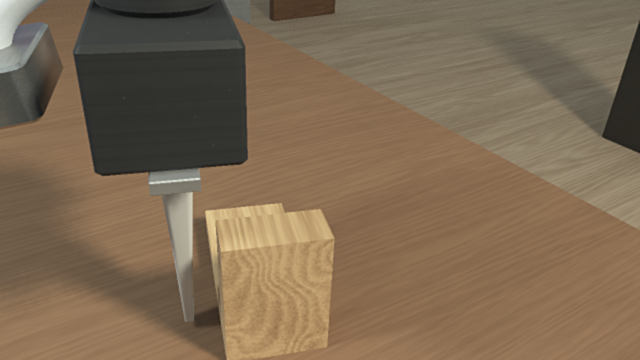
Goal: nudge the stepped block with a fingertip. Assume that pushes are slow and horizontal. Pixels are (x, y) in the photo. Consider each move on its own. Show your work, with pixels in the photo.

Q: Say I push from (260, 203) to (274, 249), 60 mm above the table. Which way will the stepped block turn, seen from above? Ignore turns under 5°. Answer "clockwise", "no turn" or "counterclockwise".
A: Center of mass: (265, 273)
Looking along the push, its line passes 1 mm left of the center of mass.
That leaves almost no lever to turn it.
Answer: no turn

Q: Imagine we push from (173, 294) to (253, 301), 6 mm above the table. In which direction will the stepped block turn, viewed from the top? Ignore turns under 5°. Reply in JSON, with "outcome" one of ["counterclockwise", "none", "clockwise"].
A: Center of mass: (265, 273)
Looking along the push, its line passes 3 mm right of the center of mass.
That leaves almost no lever to turn it.
Answer: {"outcome": "none"}

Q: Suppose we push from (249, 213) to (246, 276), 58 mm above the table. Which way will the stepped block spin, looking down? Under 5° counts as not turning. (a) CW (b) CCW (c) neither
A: Center of mass: (265, 273)
Looking along the push, its line passes 9 mm right of the center of mass.
Pushing on the right turns it counterclockwise.
Answer: b
